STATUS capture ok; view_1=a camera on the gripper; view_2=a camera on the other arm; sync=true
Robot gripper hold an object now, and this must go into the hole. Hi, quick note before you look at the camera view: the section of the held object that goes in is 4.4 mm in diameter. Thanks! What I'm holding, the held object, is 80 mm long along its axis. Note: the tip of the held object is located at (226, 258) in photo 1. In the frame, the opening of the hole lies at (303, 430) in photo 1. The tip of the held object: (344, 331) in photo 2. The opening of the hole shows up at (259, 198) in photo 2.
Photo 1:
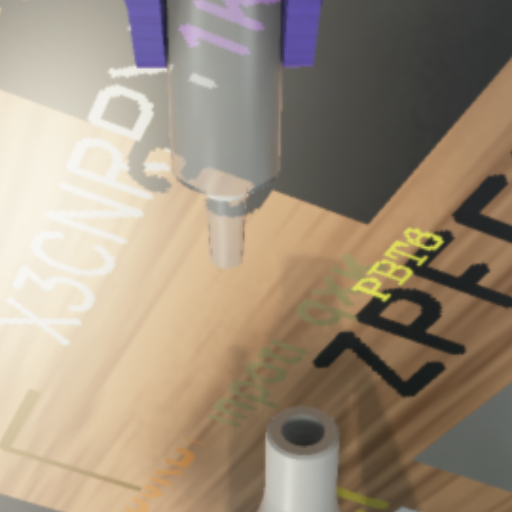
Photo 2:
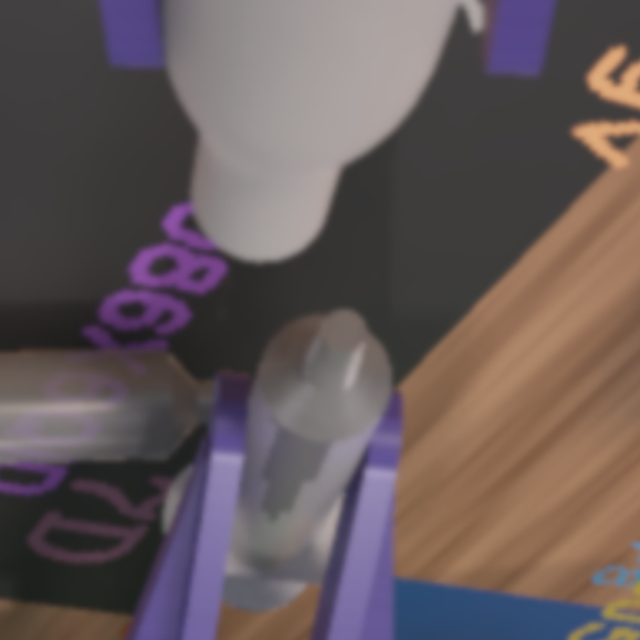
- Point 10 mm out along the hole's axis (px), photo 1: (305, 370)
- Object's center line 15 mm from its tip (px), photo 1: (225, 143)
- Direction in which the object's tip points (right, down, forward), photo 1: [0.01, 0.79, 0.61]
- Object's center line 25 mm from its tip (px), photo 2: (309, 419)
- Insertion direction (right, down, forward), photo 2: [0.12, -0.26, -0.96]
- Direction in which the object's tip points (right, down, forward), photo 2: [0.12, -0.26, -0.96]
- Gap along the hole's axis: 26.4 mm
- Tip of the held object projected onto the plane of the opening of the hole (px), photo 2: (394, 205)
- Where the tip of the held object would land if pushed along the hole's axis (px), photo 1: (228, 427)

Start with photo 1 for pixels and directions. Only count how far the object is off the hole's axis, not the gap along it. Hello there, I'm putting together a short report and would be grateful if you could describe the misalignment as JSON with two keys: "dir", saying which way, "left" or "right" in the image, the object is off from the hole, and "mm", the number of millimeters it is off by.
{"dir": "left", "mm": 9.1}

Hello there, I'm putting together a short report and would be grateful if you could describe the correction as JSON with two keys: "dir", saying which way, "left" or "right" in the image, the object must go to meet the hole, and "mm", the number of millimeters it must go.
{"dir": "right", "mm": 9.1}

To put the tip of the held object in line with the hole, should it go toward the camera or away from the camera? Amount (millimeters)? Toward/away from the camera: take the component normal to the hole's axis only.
0.2 mm toward

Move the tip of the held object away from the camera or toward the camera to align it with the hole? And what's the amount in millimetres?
0.2 mm toward

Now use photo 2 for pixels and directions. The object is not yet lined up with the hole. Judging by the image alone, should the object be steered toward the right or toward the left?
Toward the left
